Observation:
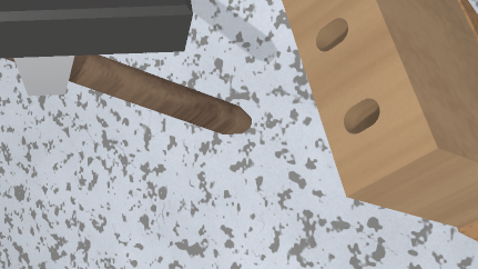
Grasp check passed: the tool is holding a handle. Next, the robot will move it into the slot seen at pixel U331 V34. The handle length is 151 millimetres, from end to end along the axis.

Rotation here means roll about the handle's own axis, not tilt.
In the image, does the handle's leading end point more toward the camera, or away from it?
Away

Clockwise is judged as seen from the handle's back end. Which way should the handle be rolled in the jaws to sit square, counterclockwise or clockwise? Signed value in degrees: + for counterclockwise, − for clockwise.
-4
